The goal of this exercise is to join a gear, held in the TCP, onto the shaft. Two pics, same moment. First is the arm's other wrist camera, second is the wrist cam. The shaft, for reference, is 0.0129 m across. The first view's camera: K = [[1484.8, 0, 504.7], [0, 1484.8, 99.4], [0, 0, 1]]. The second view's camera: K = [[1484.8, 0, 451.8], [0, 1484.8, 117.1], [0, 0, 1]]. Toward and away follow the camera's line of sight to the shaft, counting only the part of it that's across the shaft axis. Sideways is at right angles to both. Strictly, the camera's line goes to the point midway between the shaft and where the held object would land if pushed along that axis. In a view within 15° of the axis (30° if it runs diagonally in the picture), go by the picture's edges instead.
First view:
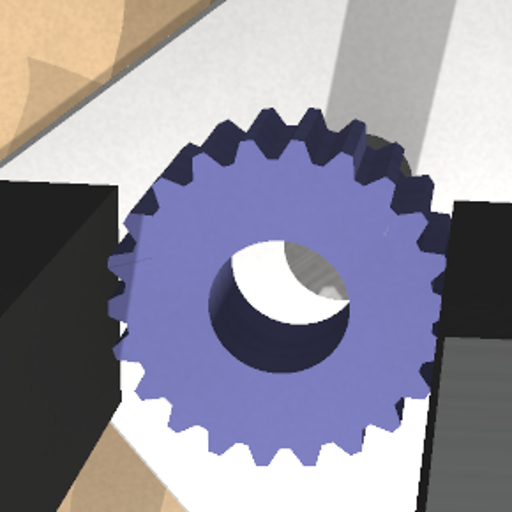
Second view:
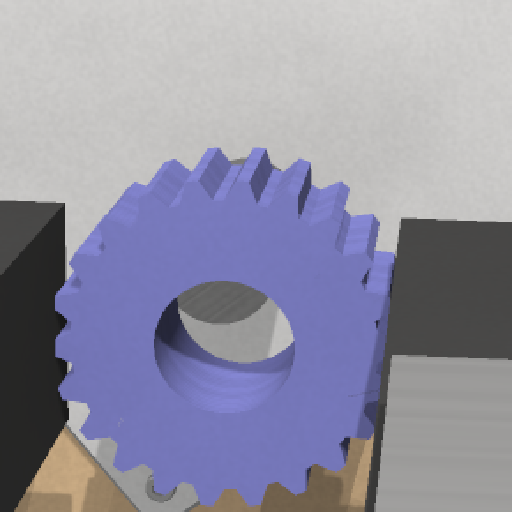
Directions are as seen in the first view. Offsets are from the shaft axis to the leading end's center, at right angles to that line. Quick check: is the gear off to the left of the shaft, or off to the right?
It's off to the left.
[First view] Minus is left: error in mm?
-3.9 mm
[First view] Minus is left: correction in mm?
3.9 mm
